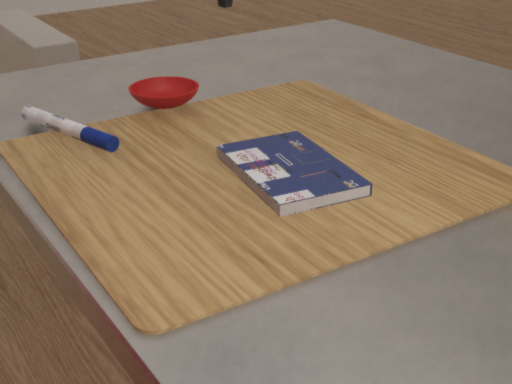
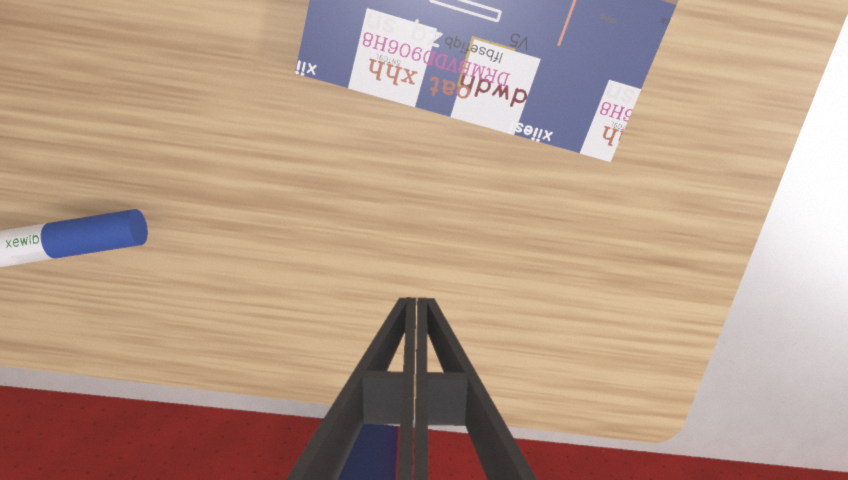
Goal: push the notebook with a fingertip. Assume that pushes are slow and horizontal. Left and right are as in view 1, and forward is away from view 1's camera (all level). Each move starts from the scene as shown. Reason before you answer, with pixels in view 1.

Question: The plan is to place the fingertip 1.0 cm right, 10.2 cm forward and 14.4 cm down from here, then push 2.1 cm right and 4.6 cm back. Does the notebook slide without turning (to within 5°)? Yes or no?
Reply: Center of mass: (289, 169)
Path: (243, 130) to (265, 148)
The line of the push goes through the center of mass.
That leaves almost no lever to turn it.
Answer: Yes

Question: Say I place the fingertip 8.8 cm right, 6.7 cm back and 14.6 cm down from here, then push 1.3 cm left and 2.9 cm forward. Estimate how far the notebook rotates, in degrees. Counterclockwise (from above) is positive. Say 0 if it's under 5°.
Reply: Center of mass: (289, 169)
Path: (339, 211) to (319, 194)
The line of the push goes through the center of mass.
That leaves almost no lever to turn it.
Answer: 0

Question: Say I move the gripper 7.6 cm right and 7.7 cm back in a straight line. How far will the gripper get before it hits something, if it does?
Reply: Path of the gripper's tip: (225, 6) to (332, 29)
Height above the table: 15.0 cm to 15.0 cm
Nothing is in the way.
Answer: All the way
